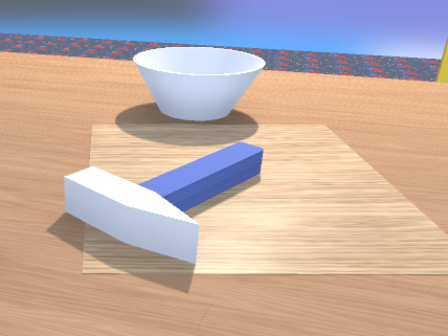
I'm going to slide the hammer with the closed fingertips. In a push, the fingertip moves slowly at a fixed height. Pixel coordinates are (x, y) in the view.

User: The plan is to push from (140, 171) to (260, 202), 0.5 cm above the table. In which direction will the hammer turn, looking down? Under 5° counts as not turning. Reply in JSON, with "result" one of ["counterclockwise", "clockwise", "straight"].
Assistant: {"result": "clockwise"}
